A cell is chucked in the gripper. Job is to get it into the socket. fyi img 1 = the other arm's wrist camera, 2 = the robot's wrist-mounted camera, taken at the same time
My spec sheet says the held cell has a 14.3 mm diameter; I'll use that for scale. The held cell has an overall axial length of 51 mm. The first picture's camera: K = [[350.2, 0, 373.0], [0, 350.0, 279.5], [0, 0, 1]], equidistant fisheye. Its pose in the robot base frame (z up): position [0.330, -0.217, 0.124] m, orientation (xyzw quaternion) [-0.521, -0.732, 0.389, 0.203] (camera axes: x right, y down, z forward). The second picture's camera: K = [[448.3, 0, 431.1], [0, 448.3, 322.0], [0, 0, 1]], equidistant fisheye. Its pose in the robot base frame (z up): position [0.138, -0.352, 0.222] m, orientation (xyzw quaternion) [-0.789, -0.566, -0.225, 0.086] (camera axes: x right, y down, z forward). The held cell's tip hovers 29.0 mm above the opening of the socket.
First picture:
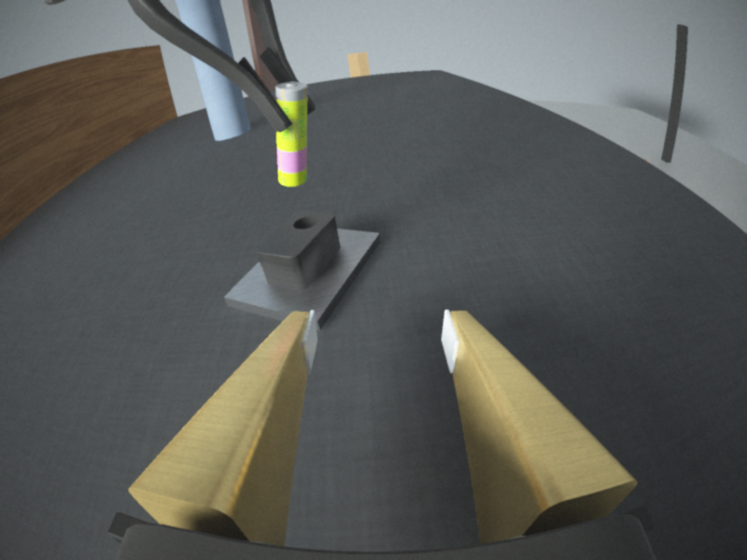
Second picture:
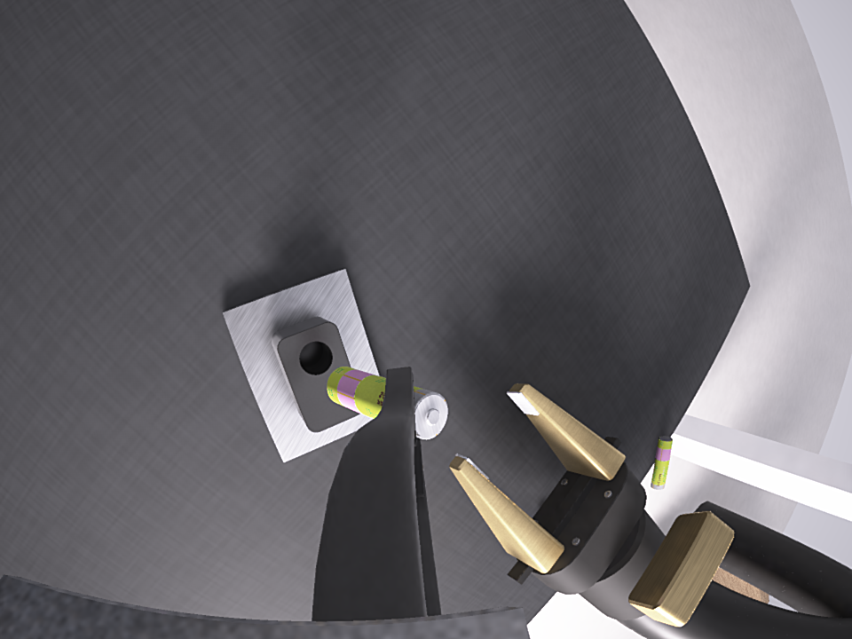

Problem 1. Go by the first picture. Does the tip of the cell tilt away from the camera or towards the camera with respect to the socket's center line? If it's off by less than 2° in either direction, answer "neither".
away
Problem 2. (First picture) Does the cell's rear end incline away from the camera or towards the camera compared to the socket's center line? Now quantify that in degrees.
towards, 12°
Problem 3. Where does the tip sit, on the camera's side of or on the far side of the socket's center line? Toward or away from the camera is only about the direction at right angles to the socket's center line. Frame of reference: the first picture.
camera's side
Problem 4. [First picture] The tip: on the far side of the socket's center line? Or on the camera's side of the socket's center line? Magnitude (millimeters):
camera's side, 6 mm
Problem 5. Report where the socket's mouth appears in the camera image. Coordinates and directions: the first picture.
(306, 222)
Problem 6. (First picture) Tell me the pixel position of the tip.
(292, 179)
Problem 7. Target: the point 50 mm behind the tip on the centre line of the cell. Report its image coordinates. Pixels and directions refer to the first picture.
(291, 85)
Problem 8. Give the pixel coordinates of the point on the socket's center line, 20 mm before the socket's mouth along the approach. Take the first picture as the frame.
(298, 190)
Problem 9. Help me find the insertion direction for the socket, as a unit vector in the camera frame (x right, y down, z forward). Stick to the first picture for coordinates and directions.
[0.11, 0.78, 0.62]
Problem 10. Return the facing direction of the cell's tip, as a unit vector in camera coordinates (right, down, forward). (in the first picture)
[-0.11, 0.68, 0.72]
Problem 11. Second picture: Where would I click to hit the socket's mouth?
(316, 358)
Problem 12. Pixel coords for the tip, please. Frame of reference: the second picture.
(342, 384)
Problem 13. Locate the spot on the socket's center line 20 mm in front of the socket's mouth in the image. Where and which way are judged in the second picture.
(326, 368)
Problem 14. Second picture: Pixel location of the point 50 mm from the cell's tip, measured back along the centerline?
(430, 416)
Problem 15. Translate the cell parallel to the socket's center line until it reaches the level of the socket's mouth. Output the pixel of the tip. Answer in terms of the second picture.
(325, 368)
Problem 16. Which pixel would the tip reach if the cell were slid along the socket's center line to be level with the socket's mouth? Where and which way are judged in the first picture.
(304, 227)
